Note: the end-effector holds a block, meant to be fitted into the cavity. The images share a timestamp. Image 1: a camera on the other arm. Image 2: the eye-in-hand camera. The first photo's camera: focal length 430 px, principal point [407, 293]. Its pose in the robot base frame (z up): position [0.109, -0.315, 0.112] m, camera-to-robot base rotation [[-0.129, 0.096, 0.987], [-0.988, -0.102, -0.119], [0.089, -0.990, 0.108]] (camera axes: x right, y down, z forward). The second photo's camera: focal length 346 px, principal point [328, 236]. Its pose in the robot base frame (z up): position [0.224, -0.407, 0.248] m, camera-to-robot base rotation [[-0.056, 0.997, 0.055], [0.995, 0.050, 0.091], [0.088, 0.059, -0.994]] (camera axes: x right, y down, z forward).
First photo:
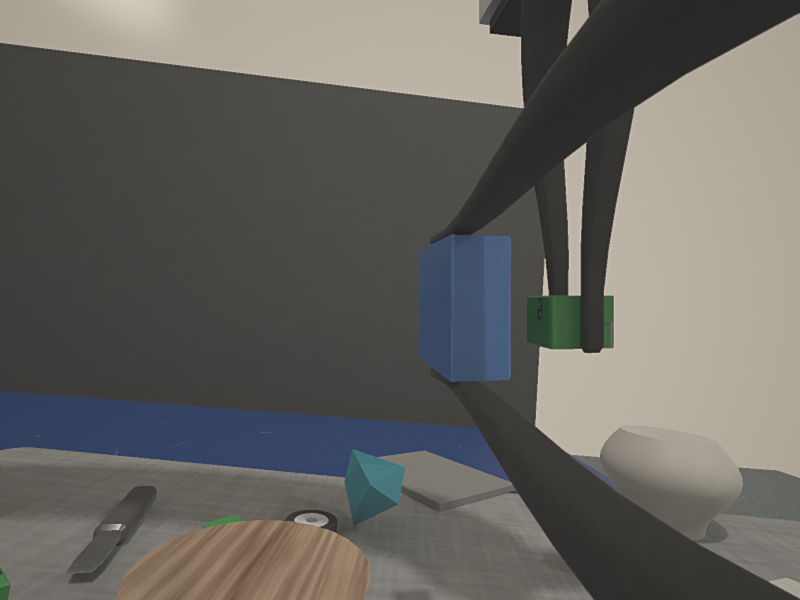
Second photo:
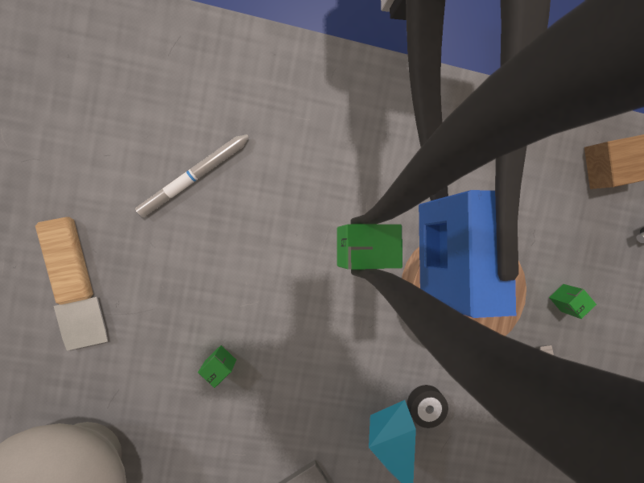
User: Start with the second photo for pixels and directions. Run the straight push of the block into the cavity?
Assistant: Yes. It's lined up and straight, so push it straight in.
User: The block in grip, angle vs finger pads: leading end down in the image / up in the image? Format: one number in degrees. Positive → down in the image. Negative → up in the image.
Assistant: 0.0
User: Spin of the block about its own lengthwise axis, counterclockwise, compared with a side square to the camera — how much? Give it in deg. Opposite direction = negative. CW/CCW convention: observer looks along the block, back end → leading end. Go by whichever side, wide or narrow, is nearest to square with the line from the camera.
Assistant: 0.0
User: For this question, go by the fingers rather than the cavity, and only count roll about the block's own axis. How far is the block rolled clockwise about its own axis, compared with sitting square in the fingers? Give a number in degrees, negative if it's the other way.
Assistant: 0.0
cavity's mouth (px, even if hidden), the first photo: [486, 321]
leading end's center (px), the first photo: [537, 321]
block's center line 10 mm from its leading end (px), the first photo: [568, 320]
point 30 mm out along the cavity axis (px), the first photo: [579, 320]
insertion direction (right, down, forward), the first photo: [-0.98, 0.00, -0.18]
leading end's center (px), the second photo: [394, 246]
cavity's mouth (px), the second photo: [434, 245]
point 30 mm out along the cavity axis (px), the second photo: [359, 246]
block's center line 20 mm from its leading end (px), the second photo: [342, 246]
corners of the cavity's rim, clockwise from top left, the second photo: [424, 225], [445, 222], [446, 268], [425, 266]
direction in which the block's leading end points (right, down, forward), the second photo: [0.98, 0.00, 0.19]
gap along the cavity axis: 16 mm
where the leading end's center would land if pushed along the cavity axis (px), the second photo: [434, 245]
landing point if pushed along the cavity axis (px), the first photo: [486, 321]
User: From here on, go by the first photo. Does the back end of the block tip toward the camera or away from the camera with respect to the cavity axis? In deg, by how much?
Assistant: 0.0°
